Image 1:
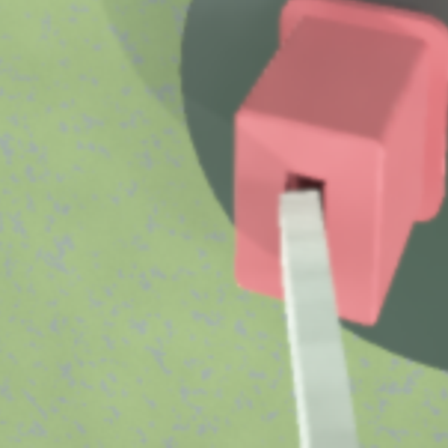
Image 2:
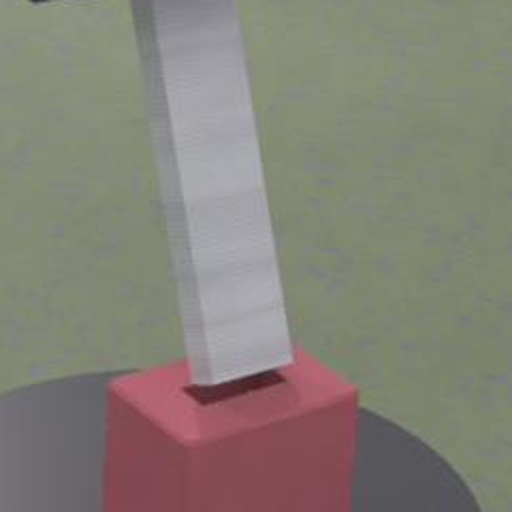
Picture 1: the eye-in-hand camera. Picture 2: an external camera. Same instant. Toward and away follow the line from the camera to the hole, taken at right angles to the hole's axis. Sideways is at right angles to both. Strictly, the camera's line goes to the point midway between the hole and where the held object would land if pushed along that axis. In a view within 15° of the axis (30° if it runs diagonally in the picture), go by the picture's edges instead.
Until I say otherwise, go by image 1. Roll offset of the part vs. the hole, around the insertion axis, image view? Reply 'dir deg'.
ccw 2.4

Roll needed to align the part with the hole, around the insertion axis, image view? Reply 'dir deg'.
cw 2.4

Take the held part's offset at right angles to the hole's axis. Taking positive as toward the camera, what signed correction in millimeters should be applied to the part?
+1 mm

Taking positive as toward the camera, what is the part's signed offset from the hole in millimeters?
-1 mm

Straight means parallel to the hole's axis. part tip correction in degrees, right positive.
23.1

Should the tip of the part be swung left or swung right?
It should be swung right.
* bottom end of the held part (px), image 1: (300, 235)
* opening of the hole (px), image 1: (304, 220)
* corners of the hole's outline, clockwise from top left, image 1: (285, 170), (325, 180), (323, 269), (284, 258)
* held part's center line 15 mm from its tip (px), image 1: (317, 364)
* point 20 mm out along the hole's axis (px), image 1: (223, 380)
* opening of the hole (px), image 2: (234, 384)
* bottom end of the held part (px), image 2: (242, 373)
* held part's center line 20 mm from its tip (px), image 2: (209, 169)
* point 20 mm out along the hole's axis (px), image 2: (249, 196)
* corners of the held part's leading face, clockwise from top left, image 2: (192, 384), (271, 362), (293, 362), (213, 384)
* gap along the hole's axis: 1 mm
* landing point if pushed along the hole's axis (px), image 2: (242, 382)
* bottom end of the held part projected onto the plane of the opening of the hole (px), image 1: (303, 227)

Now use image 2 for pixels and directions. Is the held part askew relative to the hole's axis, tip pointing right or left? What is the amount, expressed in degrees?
13.6° right

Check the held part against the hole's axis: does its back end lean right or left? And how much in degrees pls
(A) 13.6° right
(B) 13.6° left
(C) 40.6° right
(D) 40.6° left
B
